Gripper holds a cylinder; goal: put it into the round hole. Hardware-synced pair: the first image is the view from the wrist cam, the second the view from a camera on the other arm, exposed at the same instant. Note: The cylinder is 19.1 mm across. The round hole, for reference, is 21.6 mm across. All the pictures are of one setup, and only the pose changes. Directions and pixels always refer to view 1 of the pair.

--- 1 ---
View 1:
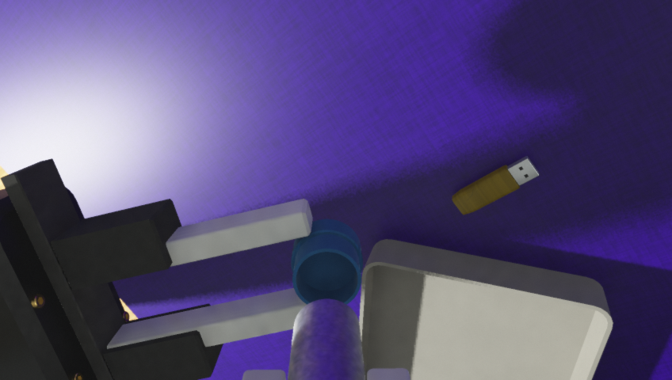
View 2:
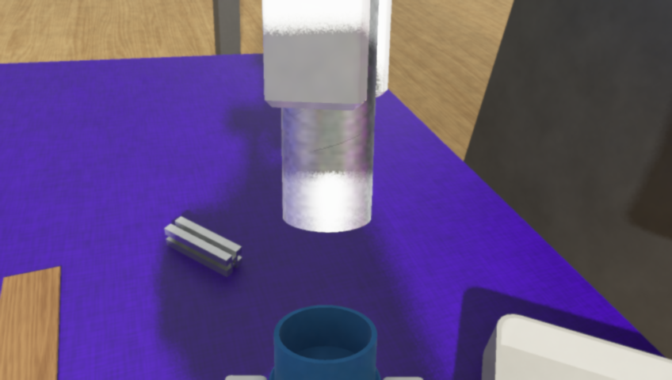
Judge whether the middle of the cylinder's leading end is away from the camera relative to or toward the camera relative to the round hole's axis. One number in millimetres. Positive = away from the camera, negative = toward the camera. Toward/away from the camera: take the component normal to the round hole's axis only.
0.0
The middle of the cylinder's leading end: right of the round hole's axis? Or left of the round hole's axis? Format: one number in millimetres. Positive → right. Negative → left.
0.0
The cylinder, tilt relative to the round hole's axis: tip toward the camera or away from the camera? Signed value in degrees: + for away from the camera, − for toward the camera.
0
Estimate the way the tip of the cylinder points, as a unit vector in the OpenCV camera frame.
[-0.02, -0.30, 0.95]

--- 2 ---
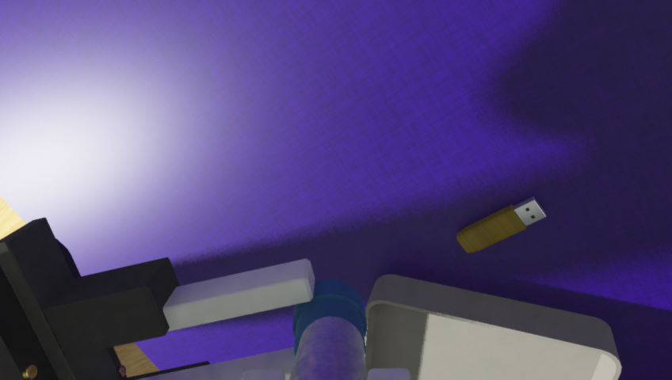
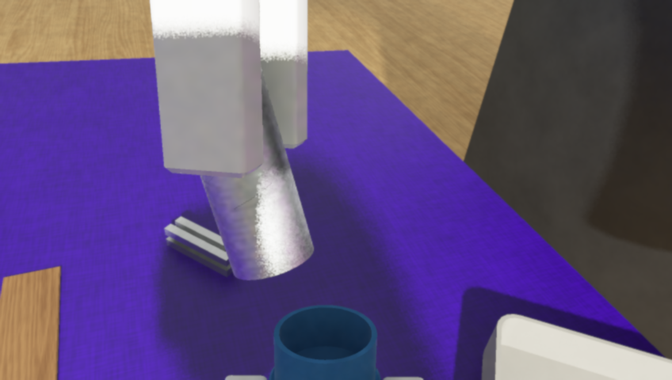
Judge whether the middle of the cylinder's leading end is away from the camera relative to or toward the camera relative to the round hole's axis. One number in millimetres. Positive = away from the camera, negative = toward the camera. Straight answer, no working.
-12.6
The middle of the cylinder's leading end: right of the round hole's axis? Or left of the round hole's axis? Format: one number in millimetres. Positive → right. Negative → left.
0.5
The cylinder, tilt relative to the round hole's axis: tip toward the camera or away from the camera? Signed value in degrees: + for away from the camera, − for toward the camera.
15
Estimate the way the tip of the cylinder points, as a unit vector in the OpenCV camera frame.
[0.02, -0.04, 1.00]

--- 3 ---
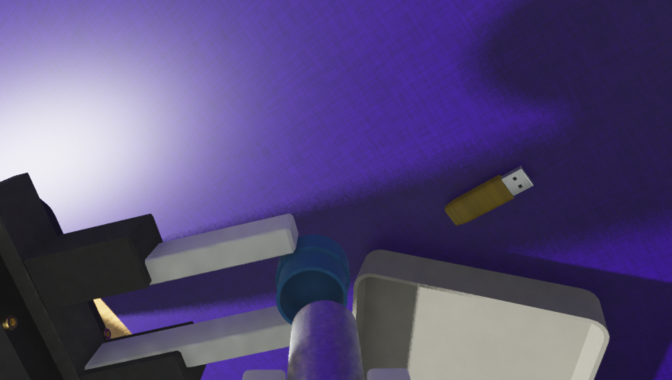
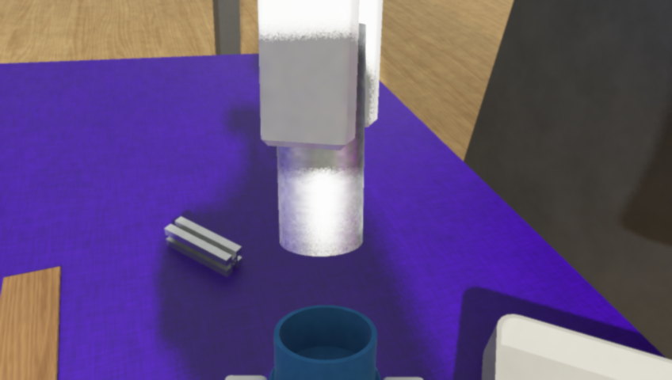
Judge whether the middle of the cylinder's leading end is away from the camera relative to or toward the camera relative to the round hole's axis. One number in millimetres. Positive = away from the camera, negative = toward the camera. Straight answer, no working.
-2.6
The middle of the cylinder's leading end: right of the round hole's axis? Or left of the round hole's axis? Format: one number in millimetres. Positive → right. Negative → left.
4.2
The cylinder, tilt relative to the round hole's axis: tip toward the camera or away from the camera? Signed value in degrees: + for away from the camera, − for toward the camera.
1
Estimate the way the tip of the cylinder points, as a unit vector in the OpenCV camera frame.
[-0.03, -0.28, 0.96]

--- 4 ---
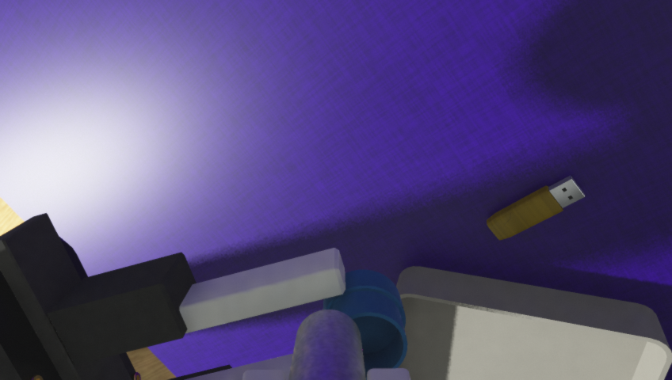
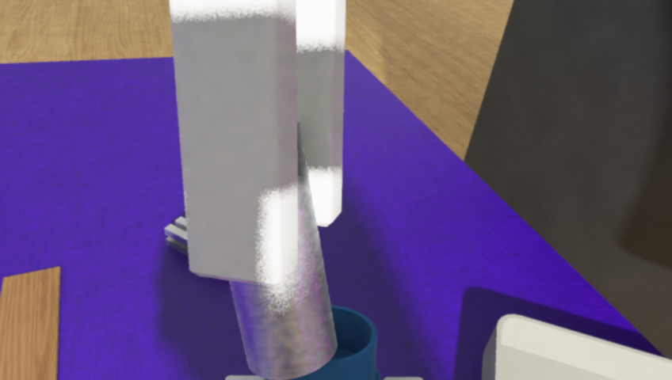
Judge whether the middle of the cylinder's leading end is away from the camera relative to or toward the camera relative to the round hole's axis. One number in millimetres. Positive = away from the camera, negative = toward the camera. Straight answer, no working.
-4.5
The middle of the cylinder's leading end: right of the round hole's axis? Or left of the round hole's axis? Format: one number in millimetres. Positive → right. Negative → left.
-11.4
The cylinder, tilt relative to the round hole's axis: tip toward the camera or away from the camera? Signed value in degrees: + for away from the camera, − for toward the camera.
10
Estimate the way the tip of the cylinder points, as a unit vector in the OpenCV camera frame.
[0.00, -0.14, 0.99]

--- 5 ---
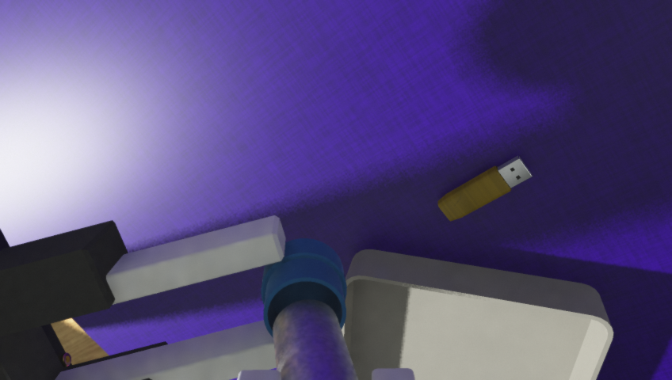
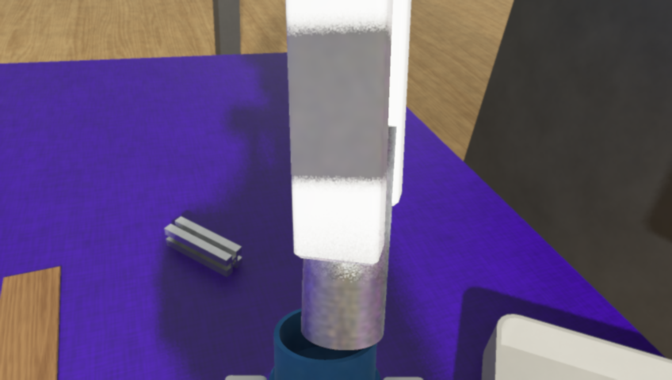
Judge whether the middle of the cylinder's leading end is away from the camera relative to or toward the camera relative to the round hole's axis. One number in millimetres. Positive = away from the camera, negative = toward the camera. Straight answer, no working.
3.9
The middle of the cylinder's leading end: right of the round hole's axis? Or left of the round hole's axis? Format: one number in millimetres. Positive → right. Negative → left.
0.1
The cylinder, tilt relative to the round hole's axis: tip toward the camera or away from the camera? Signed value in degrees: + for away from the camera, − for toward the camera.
0
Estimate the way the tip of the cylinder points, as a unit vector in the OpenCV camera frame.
[-0.19, -0.30, 0.93]

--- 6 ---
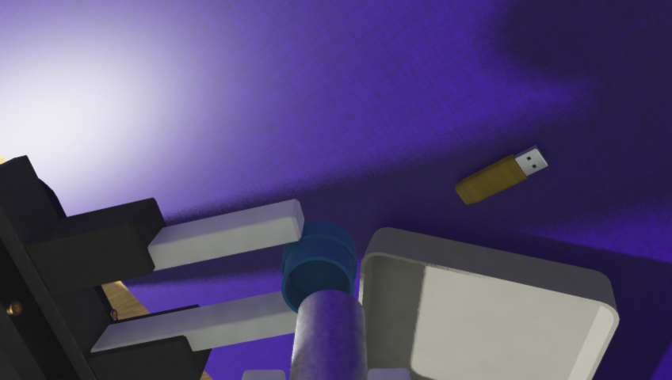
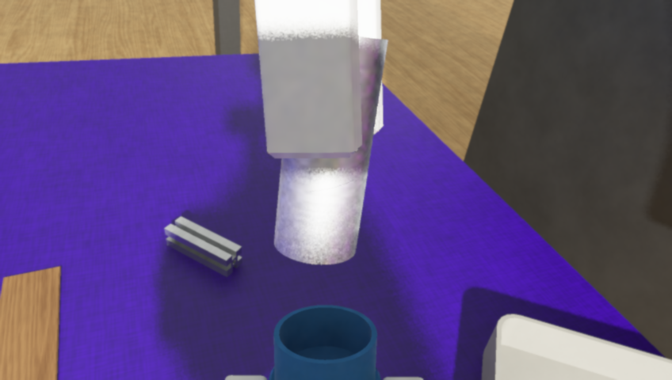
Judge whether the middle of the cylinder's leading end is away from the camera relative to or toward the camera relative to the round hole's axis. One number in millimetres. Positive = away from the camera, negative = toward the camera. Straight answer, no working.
-4.1
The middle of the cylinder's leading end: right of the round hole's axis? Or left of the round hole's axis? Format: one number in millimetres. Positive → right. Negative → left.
4.4
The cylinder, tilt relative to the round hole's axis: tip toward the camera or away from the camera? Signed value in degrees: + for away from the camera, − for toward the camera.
-7
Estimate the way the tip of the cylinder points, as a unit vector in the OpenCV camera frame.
[0.02, -0.47, 0.88]
